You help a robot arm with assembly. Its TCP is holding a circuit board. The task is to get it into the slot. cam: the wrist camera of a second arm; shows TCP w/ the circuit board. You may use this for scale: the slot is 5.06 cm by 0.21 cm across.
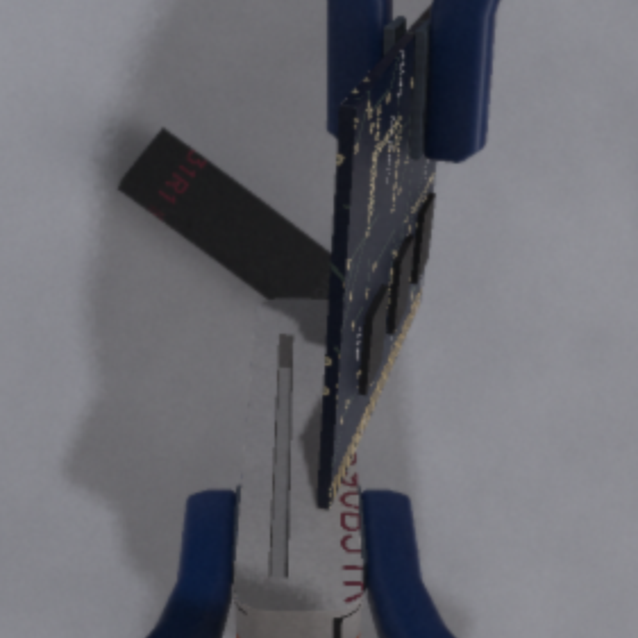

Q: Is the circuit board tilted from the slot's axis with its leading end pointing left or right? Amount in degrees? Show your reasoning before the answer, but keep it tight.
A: Leading end at (375, 391)
30 mm back along its center line: (394, 189)
If it were straight, that would be at (388, 186)
The difference has a component of 6.6 px right
At about 8.42 px/mm, that's 6.6 / 8.42 = 0.8 mm
Its tail end leans asin(0.8 / 30) = 2° that way, so its leading end points left
So: left, 2 degrees
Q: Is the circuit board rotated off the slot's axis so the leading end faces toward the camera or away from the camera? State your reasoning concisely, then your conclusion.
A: If it were straight, the circuit board would be seen about 56° from end-on
It's seen about 54° from end-on
Its tail end leans 56 - 54 = 2° toward the camera, so its leading end points away from the camera
So: away
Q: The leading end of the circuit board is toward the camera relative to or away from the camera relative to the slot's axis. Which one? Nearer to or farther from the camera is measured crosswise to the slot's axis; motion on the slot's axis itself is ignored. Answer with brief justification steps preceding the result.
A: Leading end at (375, 391), slot at (282, 437)
Gap along the axis ≈ 0.6 mm
Pushed straight in, it lands at (375, 395)
Its miss has a component of 45.1 px away from the camera
Scale that way ≈ 4.45 px/mm
Offset = 45.1 / 4.45 = 10.1 mm
So: away
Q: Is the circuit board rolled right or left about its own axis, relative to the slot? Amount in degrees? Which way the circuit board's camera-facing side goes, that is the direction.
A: left, 17 degrees
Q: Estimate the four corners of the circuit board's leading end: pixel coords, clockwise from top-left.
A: (409, 303), (419, 305), (330, 508), (317, 505)
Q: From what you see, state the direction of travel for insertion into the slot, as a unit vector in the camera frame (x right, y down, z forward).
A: [0.00, 0.73, 0.68]
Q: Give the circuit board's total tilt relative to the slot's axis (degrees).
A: 2 degrees
